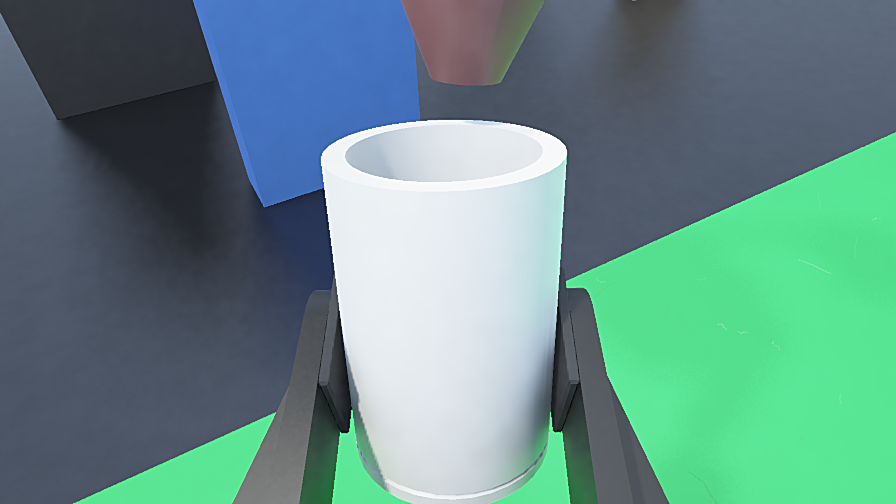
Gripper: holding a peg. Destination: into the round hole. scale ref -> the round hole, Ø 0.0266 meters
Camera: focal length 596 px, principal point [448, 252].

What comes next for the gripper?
Tilt the peg's back end 4.5 deg to the left, pivoting on its tip. Move the peg 3 mm to the left and 13 mm nearer to the camera. Then slide it straight in.
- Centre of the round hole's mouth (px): [443, 149]
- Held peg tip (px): [465, 78]
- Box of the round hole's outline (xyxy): [344, 124, 542, 182]
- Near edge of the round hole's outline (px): [442, 182]
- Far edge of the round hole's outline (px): [444, 124]
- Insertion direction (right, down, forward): [0.03, 0.90, 0.44]
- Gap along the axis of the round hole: 7 mm
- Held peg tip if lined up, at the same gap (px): [442, 96]
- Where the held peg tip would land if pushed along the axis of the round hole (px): [466, 125]
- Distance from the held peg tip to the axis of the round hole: 13 mm
